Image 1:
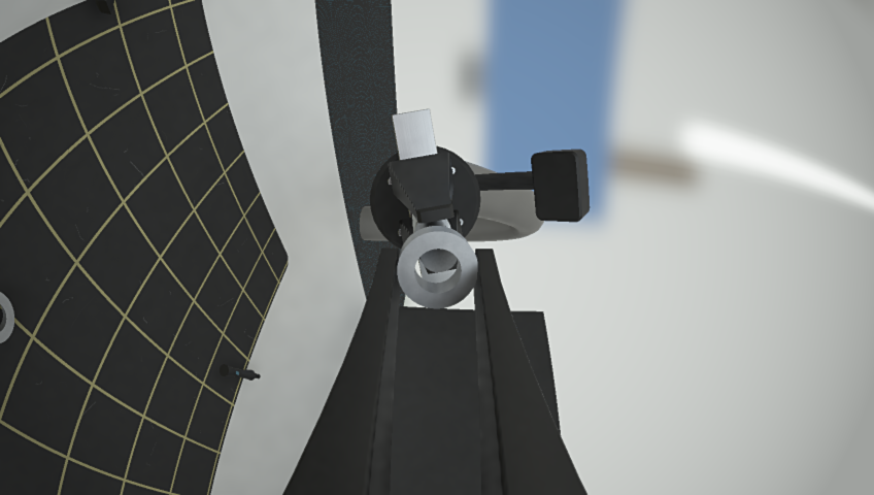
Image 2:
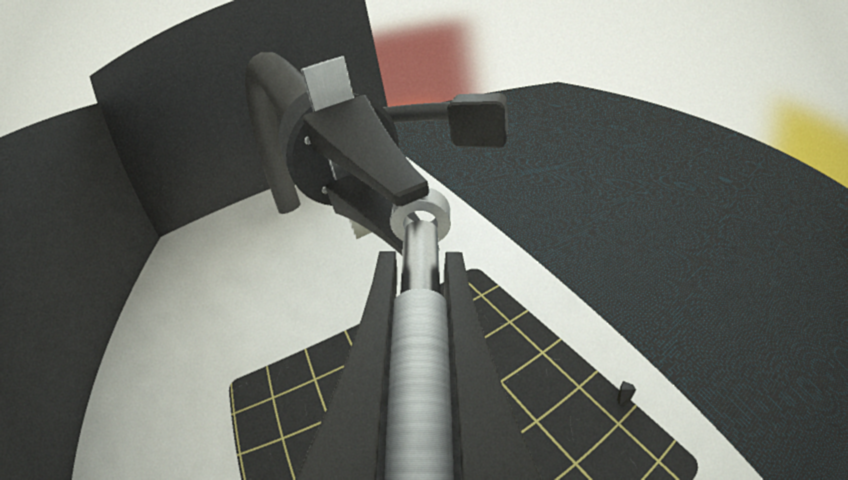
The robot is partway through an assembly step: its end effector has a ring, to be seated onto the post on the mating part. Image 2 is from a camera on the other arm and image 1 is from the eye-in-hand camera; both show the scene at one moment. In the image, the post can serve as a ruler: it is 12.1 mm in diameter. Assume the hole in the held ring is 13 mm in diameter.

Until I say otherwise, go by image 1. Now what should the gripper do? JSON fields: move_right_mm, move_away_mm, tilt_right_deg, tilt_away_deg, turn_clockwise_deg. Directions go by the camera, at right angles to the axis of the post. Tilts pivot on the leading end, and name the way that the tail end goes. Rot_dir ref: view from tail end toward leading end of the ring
{"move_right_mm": 1.6, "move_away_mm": -0.1, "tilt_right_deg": 0, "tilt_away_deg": 2, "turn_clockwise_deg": 0}
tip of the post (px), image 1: (439, 254)
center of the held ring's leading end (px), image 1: (436, 262)
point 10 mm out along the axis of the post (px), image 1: (442, 265)
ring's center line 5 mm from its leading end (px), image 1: (437, 267)
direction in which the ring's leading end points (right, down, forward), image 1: [-0.07, -0.24, 0.97]
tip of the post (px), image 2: (420, 233)
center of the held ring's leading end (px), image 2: (420, 224)
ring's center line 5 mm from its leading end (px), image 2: (421, 216)
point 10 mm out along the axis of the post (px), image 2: (421, 215)
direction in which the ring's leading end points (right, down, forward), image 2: [-0.04, 0.68, -0.73]
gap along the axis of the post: 6.3 mm
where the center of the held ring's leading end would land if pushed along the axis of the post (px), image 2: (420, 236)
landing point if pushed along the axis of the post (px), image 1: (434, 256)
